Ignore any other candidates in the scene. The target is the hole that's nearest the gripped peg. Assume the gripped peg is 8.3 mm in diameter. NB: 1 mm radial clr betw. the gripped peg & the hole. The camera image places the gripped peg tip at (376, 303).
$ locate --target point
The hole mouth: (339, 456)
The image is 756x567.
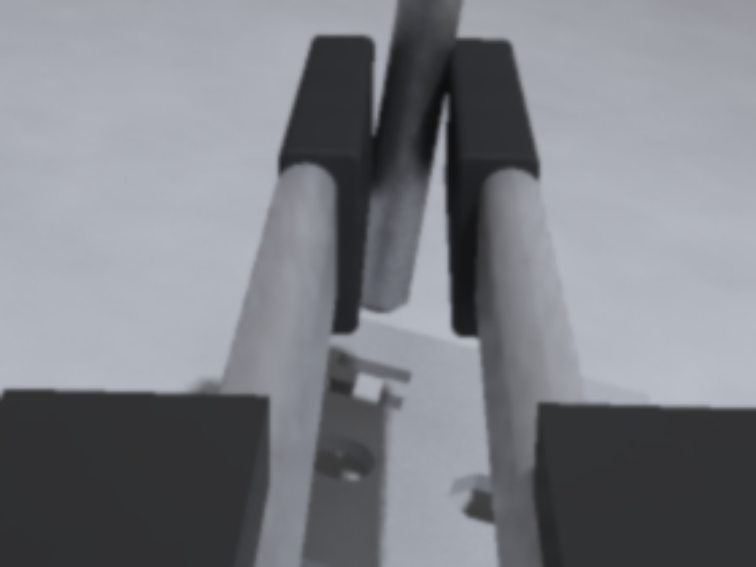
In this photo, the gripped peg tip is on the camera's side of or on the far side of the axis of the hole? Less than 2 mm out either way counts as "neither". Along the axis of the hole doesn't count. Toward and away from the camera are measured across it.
neither
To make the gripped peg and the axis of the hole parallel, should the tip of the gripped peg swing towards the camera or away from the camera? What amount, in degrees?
1 deg away
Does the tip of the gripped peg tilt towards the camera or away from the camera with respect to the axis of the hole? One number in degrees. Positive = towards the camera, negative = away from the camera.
1
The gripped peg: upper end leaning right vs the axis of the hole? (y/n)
No
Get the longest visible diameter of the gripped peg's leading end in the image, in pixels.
40
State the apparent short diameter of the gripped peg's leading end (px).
18
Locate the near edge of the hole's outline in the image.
(334, 478)
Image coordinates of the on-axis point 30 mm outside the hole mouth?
(379, 264)
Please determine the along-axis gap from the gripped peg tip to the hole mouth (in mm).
24.5
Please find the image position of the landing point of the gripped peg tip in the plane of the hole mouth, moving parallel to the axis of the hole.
(343, 459)
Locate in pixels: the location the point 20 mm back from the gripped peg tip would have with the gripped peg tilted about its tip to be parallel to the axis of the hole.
(405, 167)
